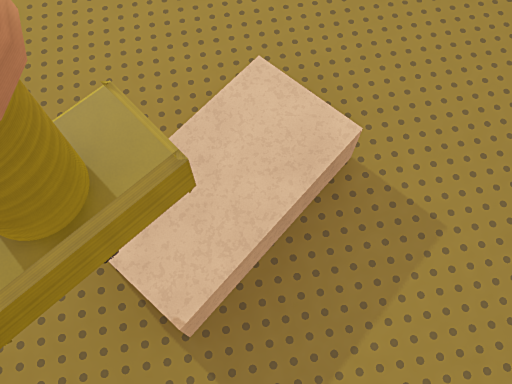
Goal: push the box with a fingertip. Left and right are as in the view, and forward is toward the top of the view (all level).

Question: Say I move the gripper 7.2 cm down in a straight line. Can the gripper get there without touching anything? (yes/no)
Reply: no
